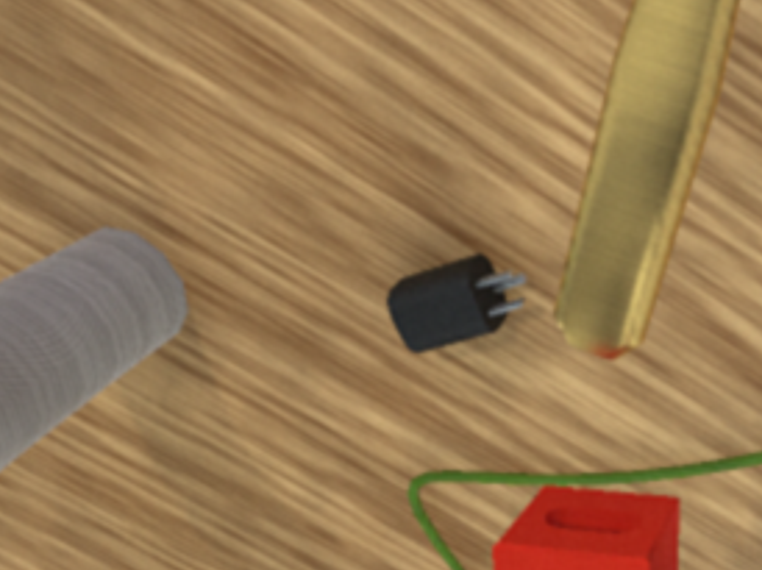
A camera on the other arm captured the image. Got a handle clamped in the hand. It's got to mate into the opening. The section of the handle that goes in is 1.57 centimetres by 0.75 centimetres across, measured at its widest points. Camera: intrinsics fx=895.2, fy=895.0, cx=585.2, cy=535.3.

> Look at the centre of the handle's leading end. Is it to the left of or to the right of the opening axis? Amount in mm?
1 mm right
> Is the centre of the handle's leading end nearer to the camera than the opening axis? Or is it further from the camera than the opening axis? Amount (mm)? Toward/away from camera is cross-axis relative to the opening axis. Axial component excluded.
7 mm further
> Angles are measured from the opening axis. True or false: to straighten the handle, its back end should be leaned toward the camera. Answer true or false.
false
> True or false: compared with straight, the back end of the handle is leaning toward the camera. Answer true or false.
true
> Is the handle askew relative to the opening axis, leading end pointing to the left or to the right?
left
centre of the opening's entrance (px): (592, 519)
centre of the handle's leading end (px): (592, 347)
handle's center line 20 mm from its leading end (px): (624, 230)
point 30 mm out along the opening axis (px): (588, 346)
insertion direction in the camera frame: [0.02, 0.90, 0.43]
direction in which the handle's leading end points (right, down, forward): [-0.24, 0.77, 0.59]
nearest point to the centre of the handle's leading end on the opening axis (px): (589, 358)
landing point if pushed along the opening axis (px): (595, 503)
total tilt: 19°
